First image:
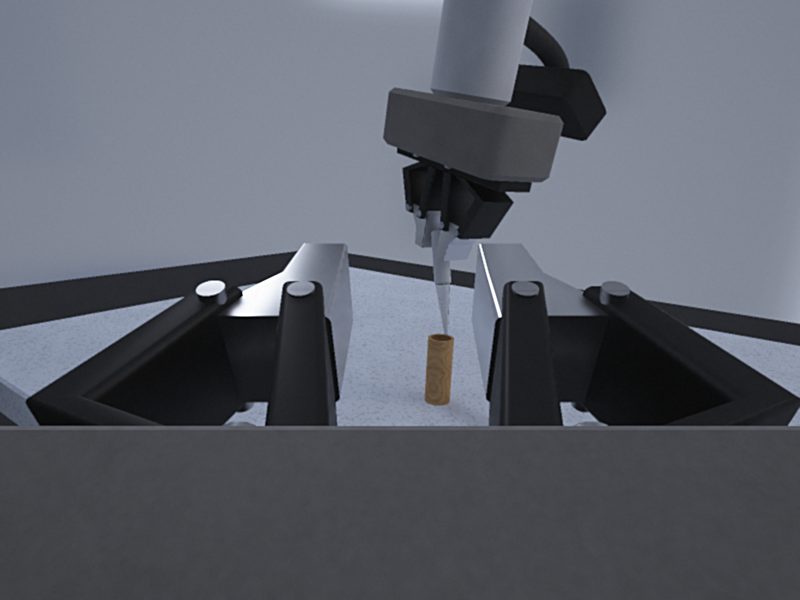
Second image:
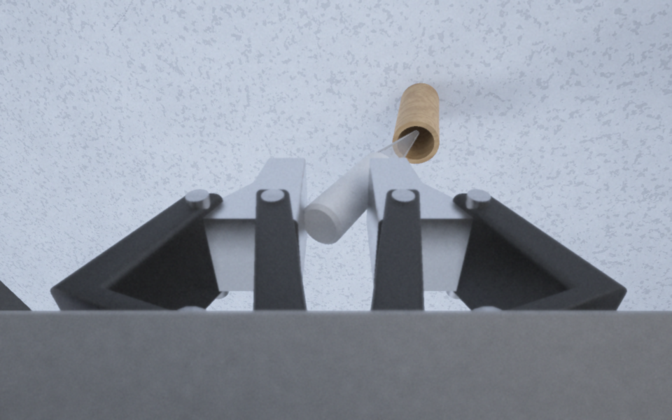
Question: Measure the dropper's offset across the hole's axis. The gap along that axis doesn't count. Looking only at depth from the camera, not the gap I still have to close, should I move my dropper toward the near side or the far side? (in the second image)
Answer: Toward the far side.
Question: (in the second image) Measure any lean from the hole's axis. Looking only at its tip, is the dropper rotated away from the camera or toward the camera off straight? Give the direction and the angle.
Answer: Away from the camera, 4°
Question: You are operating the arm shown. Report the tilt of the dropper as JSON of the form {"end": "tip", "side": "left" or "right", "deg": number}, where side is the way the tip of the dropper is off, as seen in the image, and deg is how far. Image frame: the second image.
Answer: {"end": "tip", "side": "right", "deg": 17}
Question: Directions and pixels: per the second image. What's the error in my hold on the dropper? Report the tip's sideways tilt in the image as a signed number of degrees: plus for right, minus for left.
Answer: 17°
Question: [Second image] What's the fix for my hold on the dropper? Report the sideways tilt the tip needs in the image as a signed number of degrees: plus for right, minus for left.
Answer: -17°
